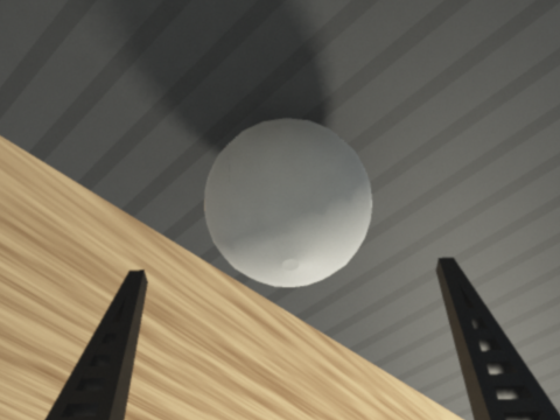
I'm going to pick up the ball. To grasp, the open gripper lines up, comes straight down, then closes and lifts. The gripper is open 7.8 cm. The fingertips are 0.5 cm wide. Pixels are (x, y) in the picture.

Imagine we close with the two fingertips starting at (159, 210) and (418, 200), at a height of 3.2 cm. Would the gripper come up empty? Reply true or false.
false
